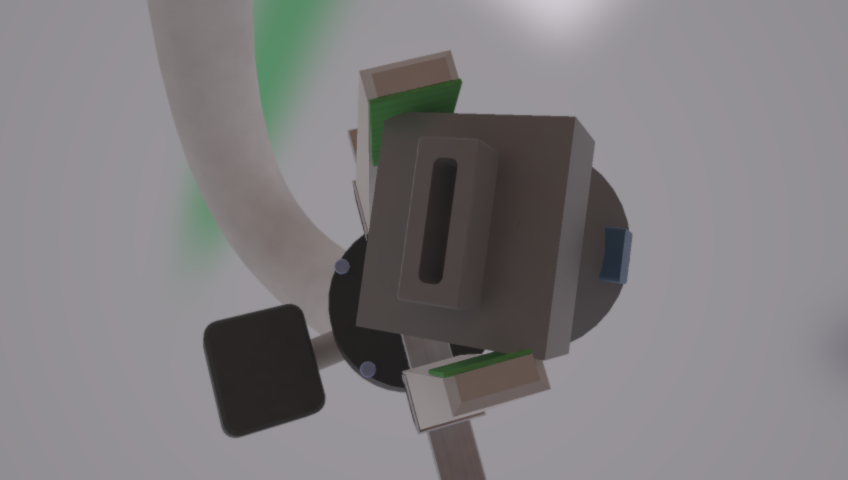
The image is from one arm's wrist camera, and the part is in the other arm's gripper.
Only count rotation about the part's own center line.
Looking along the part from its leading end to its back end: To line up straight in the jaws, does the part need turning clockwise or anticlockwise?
anticlockwise
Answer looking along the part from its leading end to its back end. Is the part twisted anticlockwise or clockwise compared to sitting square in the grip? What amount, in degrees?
clockwise, 24°
